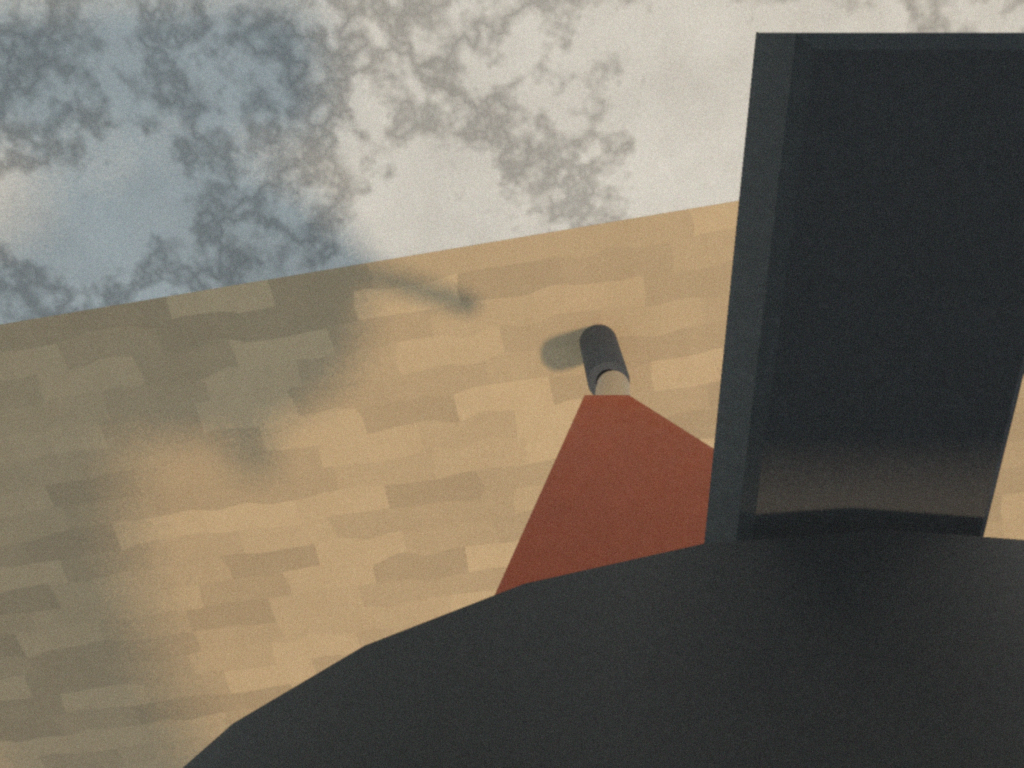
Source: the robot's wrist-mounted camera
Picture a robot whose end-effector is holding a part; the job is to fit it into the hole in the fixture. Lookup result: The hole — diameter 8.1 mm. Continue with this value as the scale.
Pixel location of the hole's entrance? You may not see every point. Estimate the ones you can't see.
[608, 381]
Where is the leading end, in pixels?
[613, 386]
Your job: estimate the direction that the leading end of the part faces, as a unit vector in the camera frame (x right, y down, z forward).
[0.12, -0.12, 0.98]
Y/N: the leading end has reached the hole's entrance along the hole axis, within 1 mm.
No
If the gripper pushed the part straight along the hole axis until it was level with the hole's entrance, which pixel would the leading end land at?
[591, 307]
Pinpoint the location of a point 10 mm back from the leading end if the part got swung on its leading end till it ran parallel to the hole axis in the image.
[617, 404]
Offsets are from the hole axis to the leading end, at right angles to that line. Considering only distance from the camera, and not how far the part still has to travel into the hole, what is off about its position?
It is too close to the camera
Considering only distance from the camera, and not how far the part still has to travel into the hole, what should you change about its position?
Move it farther from the camera
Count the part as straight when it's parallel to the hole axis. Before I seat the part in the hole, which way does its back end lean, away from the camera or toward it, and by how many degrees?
Toward the camera, by 16.8 degrees.
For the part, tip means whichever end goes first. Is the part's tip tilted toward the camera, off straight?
No.
